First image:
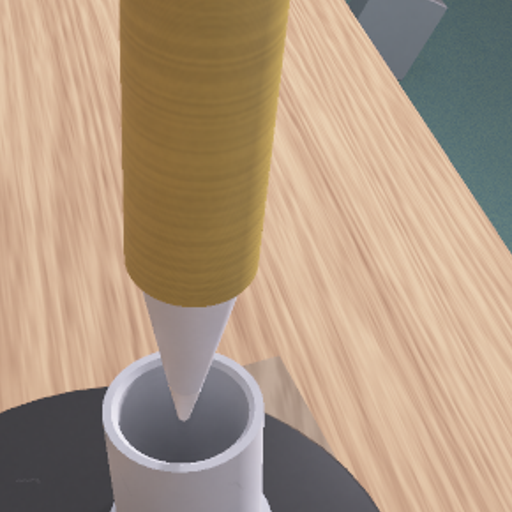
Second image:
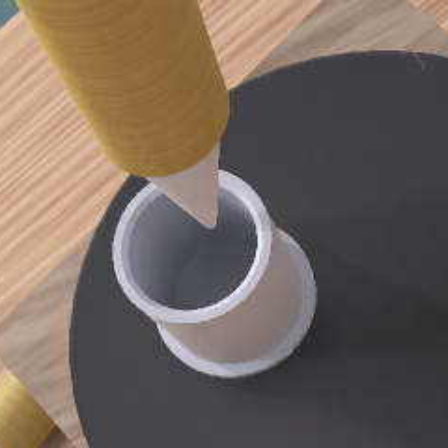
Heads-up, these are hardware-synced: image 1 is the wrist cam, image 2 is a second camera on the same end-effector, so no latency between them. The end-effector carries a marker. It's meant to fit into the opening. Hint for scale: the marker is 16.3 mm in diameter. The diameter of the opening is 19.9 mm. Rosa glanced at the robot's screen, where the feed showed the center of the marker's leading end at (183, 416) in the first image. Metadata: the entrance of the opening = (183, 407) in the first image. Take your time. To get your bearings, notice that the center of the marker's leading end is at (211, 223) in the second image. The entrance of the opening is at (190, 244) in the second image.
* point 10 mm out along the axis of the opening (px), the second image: (173, 224)
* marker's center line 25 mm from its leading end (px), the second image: (175, 145)
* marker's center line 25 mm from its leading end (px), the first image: (189, 301)
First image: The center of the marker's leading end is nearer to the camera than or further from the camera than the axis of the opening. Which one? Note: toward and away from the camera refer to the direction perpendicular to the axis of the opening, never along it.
nearer
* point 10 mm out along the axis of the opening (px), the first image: (180, 362)
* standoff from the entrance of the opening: 3.1 mm
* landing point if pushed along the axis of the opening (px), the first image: (184, 429)
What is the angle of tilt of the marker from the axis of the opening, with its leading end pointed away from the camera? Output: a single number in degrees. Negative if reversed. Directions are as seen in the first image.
4.3
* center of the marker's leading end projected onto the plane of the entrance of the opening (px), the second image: (215, 229)
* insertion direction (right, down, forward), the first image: [0.00, 0.66, 0.75]
